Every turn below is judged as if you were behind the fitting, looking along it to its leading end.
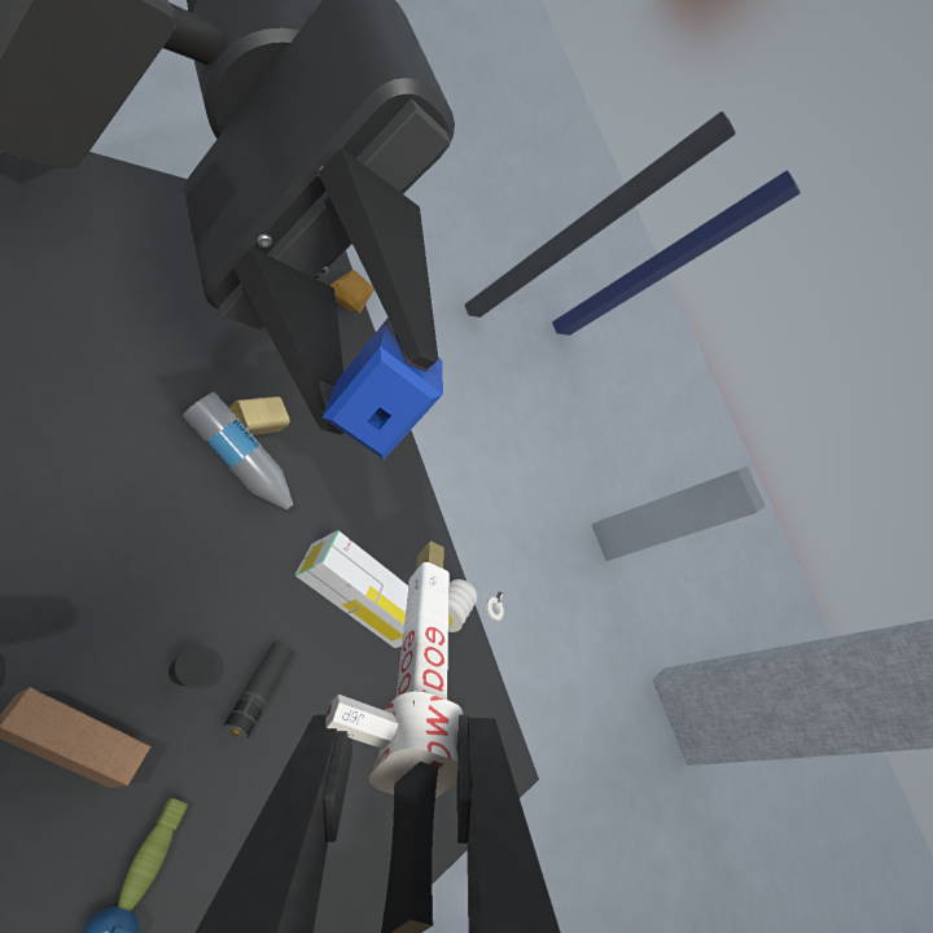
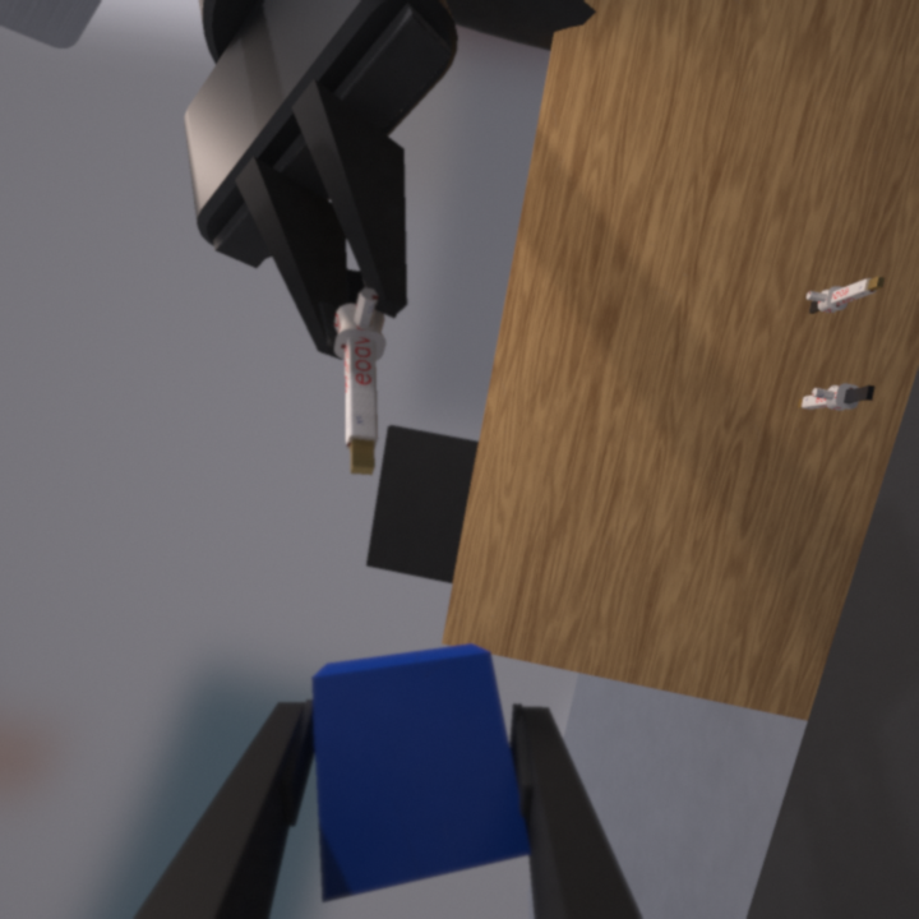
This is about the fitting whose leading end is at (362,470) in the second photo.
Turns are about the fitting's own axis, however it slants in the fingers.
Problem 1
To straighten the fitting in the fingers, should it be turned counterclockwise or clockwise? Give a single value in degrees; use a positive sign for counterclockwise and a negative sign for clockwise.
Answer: 30
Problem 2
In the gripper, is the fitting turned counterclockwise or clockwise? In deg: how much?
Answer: Clockwise, 30°
